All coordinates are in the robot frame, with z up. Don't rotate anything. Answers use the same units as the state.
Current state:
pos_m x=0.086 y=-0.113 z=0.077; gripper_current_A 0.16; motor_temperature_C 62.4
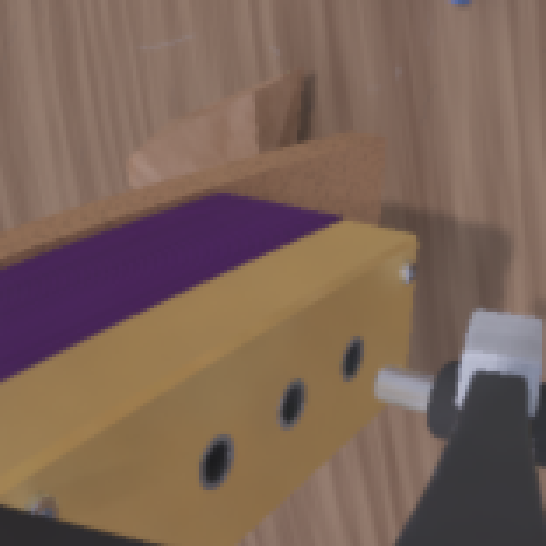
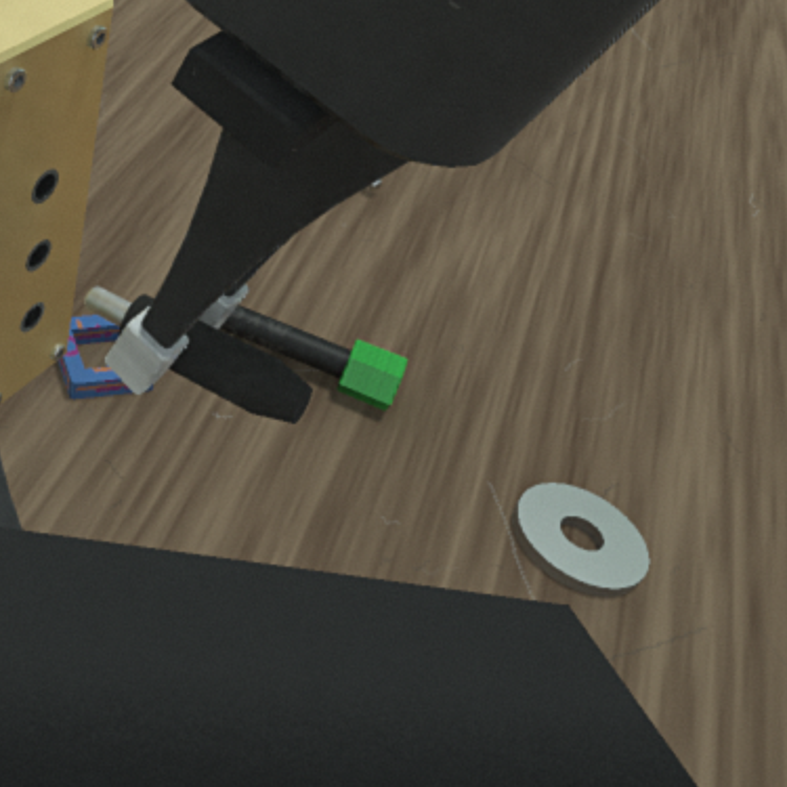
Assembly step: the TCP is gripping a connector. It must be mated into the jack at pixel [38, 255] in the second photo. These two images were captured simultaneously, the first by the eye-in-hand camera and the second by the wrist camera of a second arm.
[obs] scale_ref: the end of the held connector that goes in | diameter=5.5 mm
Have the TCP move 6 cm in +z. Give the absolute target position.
x=0.086 y=-0.113 z=0.137
